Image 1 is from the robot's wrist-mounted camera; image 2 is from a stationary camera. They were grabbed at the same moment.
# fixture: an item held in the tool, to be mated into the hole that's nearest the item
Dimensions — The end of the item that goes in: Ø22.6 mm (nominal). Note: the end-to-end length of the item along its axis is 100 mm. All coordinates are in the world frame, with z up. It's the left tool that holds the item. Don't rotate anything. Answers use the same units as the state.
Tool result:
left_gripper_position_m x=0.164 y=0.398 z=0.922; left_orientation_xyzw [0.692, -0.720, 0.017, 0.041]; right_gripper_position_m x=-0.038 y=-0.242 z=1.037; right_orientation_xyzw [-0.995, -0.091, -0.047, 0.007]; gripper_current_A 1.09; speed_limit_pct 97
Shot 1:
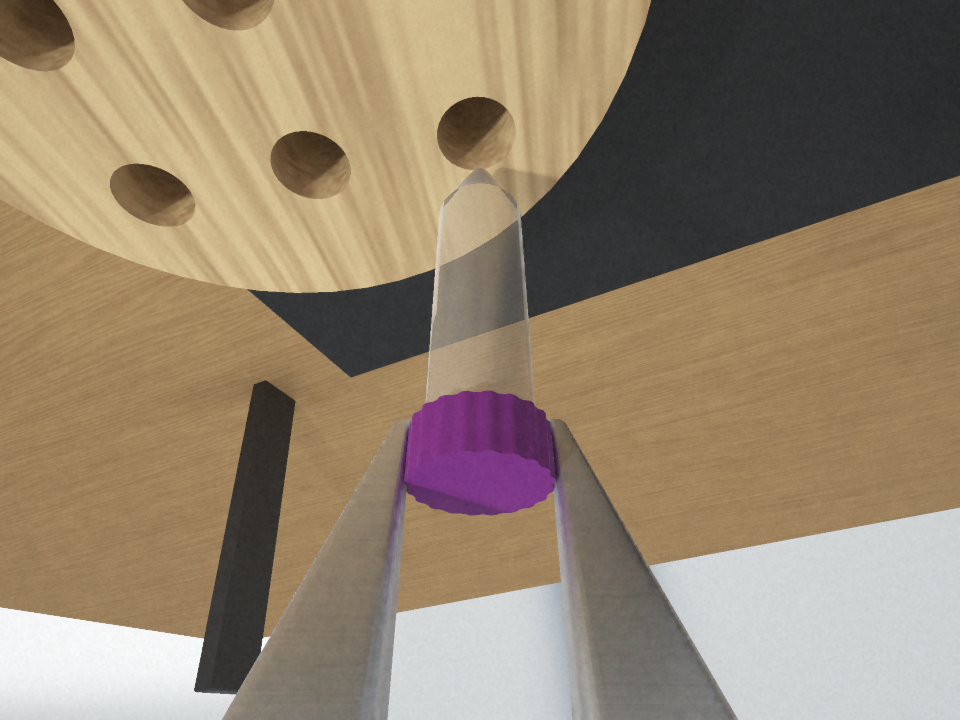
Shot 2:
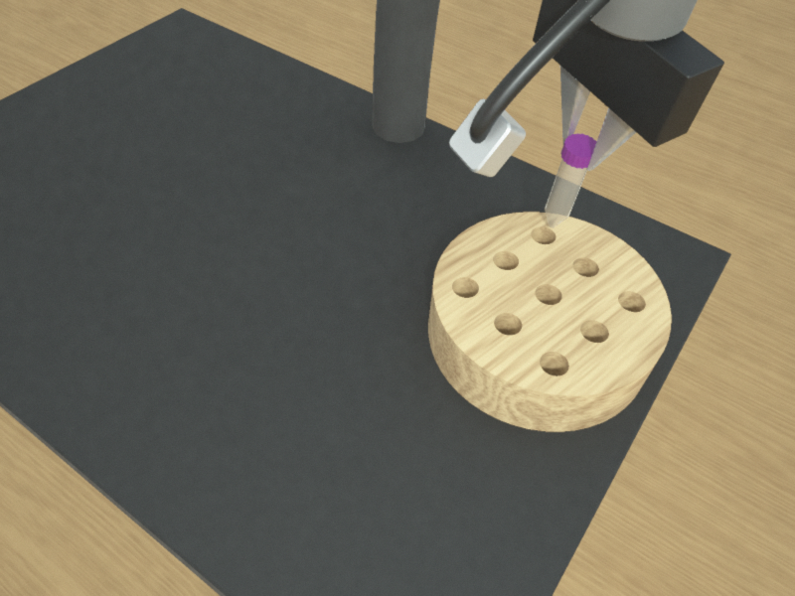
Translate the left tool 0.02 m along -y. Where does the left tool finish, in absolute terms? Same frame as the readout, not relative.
x=0.164 y=0.378 z=0.922
